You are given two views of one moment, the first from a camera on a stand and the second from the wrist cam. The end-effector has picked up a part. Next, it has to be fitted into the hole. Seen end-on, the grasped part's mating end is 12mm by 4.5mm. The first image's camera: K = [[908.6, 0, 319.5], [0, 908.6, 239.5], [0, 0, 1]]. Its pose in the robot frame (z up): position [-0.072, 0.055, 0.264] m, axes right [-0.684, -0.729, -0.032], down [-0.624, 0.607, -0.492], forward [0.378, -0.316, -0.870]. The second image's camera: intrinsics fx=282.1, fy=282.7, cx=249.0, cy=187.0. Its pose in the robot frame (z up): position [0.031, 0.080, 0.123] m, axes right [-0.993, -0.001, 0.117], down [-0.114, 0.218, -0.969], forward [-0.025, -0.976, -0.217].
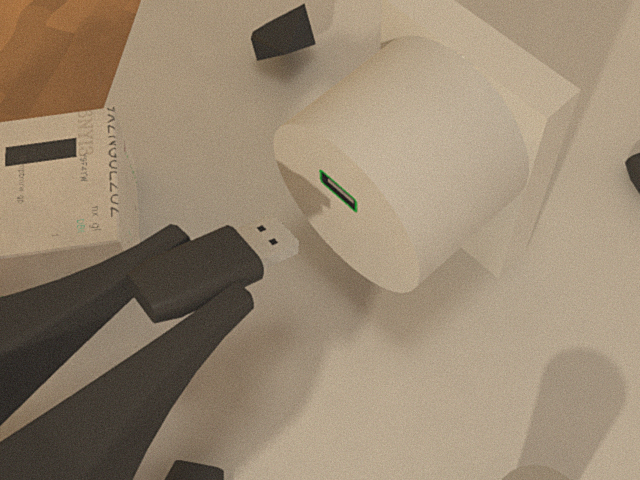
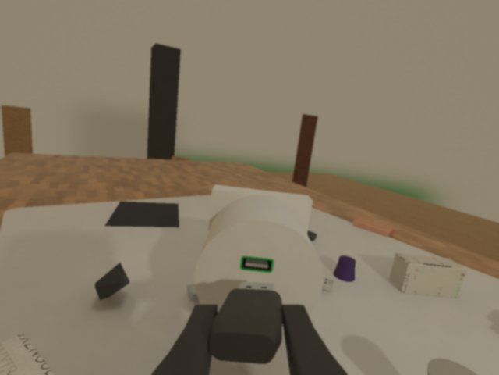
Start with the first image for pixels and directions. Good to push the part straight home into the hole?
Not yet. Swing the part's tail end 13° toward the bottom of the picture and 9° away from the viewer, pivoting on its tip. Roll it 7° clockwise, as seen from its tail end. Then slide it straight in.
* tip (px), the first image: (285, 232)
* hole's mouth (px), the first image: (338, 190)
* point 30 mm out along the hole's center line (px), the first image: (251, 262)
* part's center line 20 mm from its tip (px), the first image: (218, 263)
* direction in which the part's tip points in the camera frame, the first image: [0.80, -0.38, 0.46]
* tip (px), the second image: (257, 288)
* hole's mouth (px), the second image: (256, 264)
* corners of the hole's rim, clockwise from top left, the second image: (243, 257), (272, 260), (270, 271), (241, 268)
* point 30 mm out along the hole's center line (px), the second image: (259, 309)
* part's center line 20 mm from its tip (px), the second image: (251, 310)
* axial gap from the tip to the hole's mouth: 18.2 mm
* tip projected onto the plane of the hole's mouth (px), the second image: (256, 264)
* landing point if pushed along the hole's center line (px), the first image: (337, 190)
